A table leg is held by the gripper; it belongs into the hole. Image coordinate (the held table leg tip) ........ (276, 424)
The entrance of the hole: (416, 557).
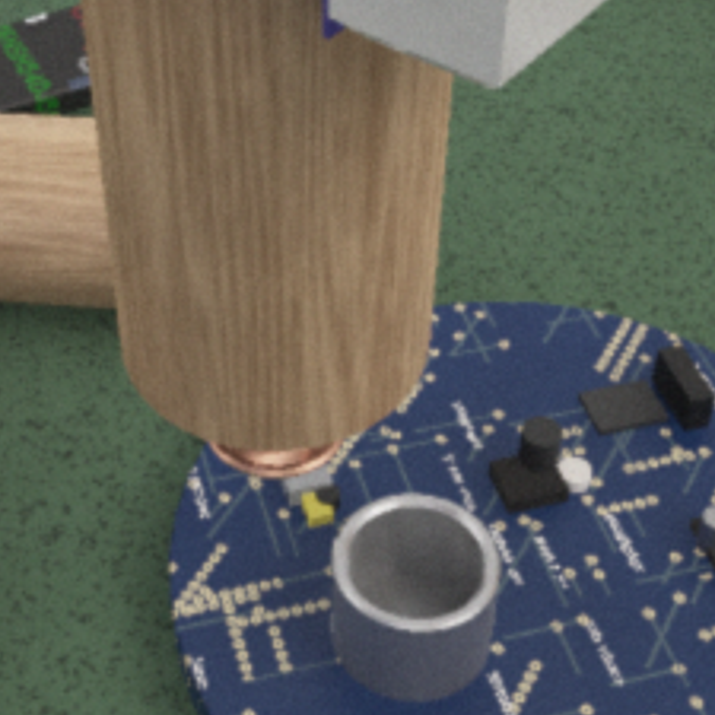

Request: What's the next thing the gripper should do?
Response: Move the table leg 16.3 mm right and 4.0 mm away from the camera. Then slide it straight in.
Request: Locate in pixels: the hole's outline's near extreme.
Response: (417, 615)
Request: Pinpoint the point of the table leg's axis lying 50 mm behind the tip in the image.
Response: (270, 37)
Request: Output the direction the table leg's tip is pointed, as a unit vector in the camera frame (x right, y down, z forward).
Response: [0.03, 0.72, 0.69]
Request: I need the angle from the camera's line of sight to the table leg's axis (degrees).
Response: 40°
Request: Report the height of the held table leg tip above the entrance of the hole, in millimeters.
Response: 27.5 mm
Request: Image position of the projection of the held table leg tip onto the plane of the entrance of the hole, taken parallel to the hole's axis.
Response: (279, 578)
